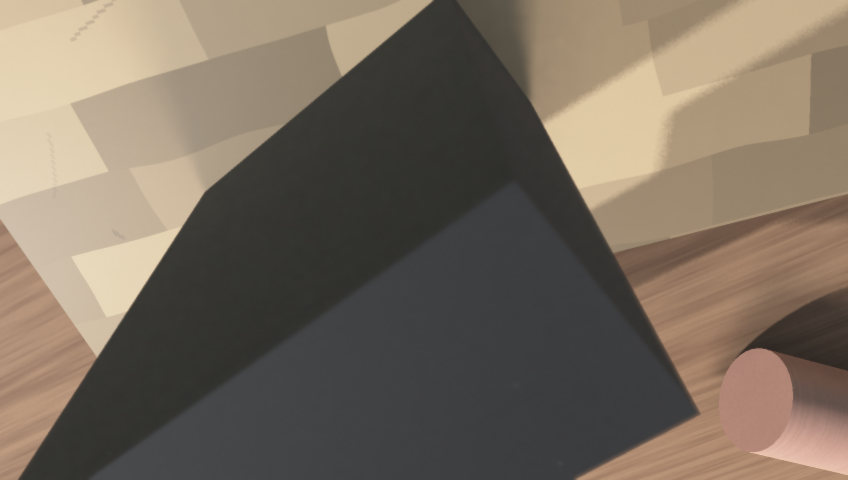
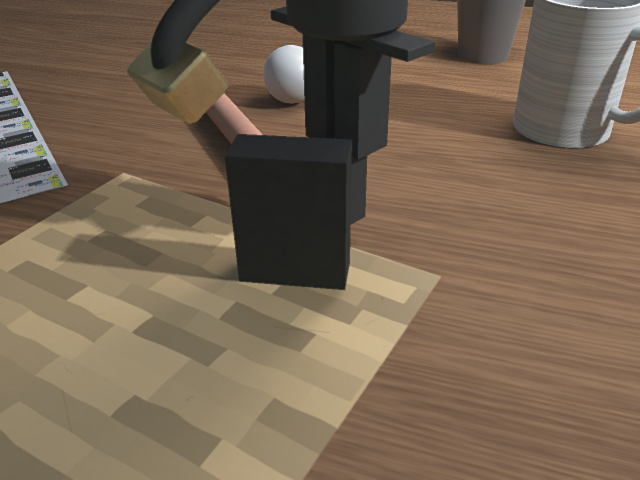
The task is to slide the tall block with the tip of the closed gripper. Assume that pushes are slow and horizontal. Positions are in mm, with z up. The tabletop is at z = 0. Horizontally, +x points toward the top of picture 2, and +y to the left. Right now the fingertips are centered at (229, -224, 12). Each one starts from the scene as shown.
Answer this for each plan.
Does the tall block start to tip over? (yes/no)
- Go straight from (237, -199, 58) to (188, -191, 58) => yes
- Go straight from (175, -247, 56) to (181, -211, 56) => no
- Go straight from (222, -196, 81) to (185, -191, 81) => yes
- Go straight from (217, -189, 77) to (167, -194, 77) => yes
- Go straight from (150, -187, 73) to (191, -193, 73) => yes
